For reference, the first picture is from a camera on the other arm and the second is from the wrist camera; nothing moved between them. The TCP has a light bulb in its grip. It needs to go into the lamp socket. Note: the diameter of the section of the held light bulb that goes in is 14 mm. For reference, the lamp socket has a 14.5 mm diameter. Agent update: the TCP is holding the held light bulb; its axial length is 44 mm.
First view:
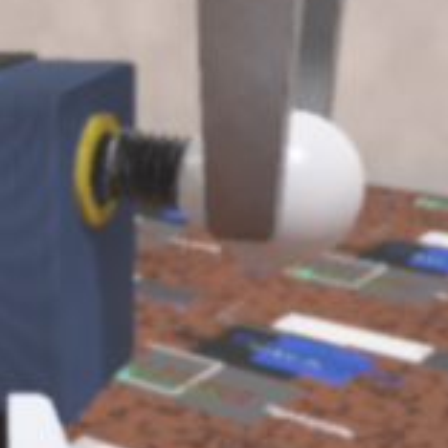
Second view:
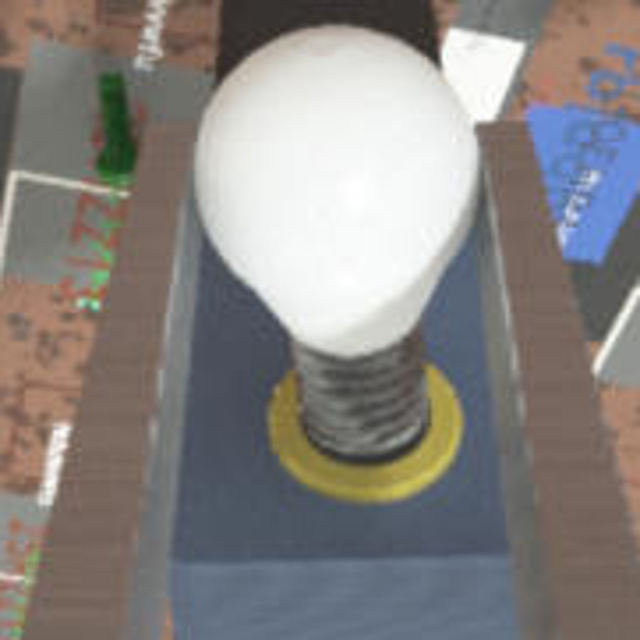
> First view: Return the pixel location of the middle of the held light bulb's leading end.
(114, 164)
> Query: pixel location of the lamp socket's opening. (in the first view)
(104, 170)
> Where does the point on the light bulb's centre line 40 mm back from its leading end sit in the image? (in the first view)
(337, 198)
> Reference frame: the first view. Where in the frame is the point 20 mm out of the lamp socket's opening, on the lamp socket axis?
(209, 178)
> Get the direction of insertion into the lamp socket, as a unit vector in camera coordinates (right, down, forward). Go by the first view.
[-0.89, -0.15, 0.43]
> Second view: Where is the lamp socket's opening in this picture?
(364, 412)
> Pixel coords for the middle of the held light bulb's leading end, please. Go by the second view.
(364, 409)
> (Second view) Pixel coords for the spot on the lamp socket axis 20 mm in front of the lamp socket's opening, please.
(362, 276)
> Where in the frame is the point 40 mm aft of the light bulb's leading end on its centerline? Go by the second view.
(326, 83)
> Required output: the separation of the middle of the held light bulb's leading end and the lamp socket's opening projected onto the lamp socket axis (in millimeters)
2 mm
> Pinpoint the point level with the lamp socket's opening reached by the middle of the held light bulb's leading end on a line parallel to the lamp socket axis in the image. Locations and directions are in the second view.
(365, 422)
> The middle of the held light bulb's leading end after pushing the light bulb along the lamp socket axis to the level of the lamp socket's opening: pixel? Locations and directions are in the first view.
(104, 163)
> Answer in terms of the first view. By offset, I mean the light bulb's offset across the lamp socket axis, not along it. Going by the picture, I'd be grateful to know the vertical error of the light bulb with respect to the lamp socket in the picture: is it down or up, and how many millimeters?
Up, 1 mm
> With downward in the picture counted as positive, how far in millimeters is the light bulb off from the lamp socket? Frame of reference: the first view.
-1 mm
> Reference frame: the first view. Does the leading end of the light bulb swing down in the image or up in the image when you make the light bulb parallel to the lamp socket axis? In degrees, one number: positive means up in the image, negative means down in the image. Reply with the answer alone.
-5
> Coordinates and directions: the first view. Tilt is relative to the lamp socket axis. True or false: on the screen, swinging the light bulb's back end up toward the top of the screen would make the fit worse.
False
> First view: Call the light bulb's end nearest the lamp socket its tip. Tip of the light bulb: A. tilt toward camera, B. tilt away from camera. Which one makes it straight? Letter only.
B
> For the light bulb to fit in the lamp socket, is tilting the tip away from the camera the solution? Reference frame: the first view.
Yes
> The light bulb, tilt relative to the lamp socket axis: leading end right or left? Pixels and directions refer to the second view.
right
